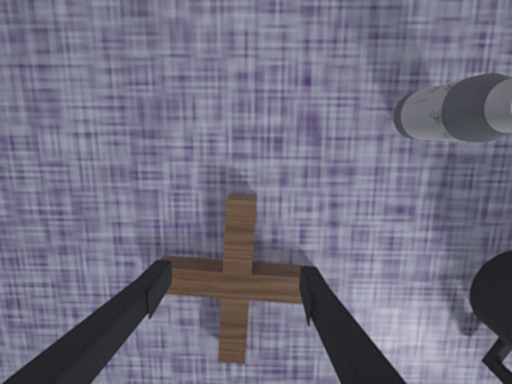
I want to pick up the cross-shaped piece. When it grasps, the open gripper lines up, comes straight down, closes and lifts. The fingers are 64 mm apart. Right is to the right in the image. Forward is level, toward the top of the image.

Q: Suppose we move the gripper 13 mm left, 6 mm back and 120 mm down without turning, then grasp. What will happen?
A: It's held firmly, and lifts cleanly.

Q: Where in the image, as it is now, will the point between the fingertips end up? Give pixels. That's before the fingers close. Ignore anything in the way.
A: (232, 218)

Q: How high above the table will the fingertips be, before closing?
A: 10 mm

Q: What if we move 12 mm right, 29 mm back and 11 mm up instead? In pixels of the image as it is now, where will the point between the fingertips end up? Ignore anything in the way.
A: (259, 339)

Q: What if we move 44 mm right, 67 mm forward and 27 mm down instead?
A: (319, 137)

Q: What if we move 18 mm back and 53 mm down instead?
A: (242, 263)
